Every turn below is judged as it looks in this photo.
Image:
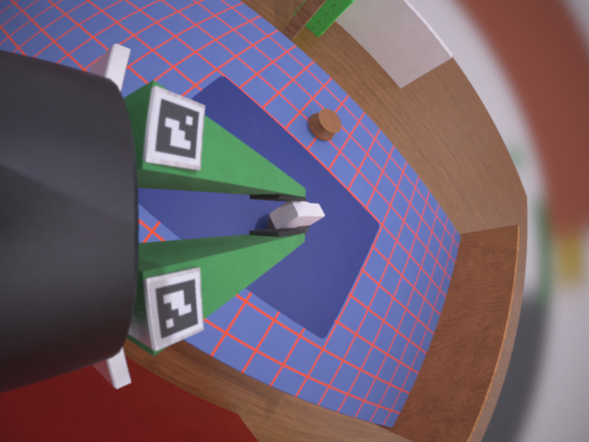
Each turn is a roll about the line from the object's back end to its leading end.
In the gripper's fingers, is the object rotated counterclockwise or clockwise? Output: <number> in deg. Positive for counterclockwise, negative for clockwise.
31.1
